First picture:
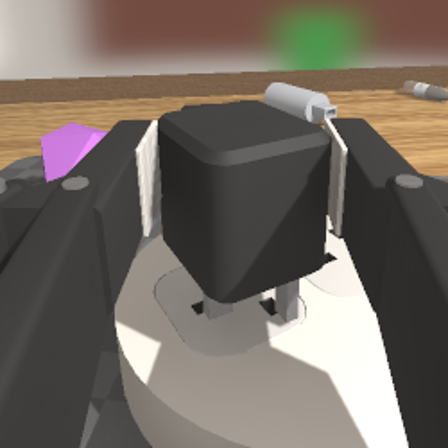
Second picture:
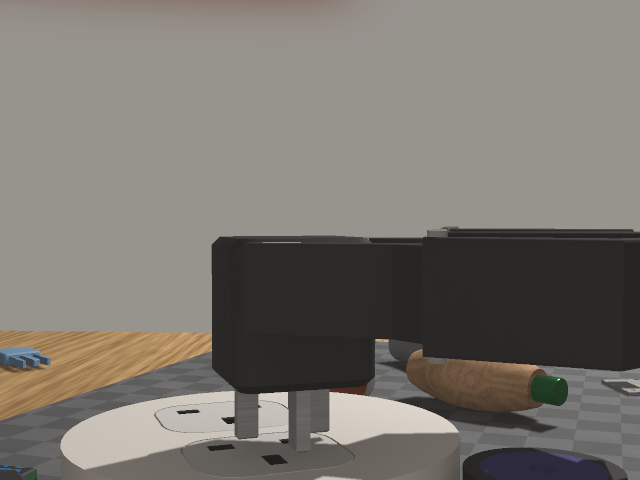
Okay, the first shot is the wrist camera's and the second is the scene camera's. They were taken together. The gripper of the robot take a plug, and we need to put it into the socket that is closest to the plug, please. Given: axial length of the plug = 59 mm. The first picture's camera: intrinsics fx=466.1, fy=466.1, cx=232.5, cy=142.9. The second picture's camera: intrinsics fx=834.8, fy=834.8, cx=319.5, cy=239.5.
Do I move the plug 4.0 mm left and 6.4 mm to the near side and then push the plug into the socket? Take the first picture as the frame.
Not yet. That move goes the wrong way. Shift the plug 4.0 mm left and 6.4 mm to the far side. Then guide it straight in.
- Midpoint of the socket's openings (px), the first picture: (227, 297)
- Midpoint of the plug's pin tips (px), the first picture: (240, 304)
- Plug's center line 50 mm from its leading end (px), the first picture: (238, 153)
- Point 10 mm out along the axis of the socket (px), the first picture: (226, 270)
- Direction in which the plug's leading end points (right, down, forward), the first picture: [0.01, 0.94, 0.34]
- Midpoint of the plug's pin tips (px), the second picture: (291, 442)
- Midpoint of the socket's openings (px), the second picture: (266, 452)
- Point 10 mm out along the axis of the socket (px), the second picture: (266, 417)
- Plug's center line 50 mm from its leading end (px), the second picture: (291, 269)
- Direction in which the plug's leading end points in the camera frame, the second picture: [0.00, 1.00, 0.03]
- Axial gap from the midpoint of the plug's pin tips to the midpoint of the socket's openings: 2.1 mm
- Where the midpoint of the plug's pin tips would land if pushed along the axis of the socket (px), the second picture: (291, 449)
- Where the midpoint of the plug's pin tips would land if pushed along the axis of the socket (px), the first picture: (240, 310)
